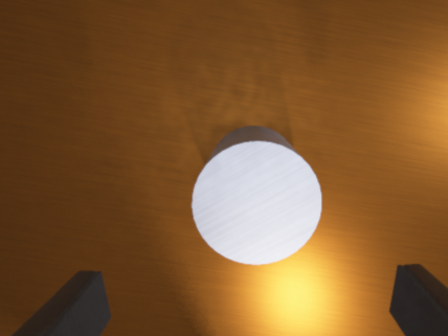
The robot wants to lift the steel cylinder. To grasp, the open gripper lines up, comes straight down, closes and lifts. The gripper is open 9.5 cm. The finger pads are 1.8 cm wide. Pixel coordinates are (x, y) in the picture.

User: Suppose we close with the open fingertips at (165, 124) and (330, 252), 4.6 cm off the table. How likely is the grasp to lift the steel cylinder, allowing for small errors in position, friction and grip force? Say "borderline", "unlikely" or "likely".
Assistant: likely
